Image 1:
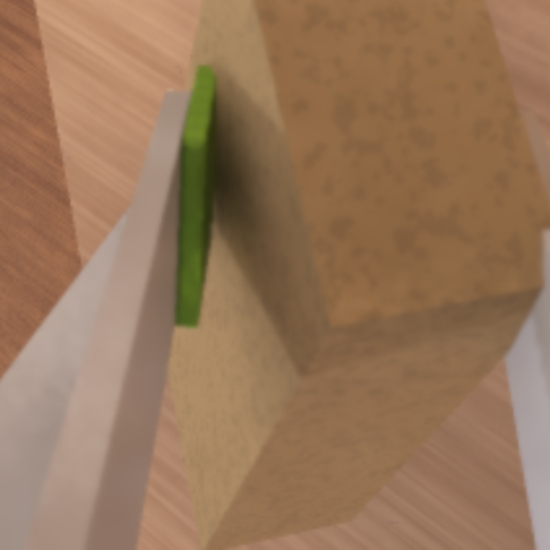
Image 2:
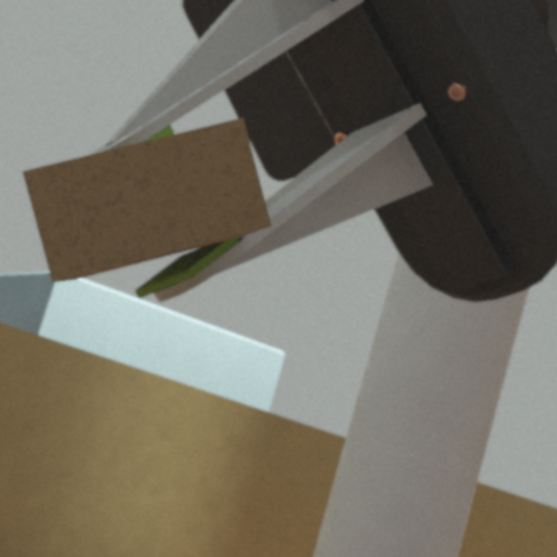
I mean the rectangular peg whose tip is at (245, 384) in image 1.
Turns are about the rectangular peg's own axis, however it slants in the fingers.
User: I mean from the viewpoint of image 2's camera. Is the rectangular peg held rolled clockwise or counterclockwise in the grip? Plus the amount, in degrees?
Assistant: 16.0° clockwise

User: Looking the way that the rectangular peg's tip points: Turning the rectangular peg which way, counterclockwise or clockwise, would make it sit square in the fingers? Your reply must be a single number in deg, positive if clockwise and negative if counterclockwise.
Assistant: +16.0
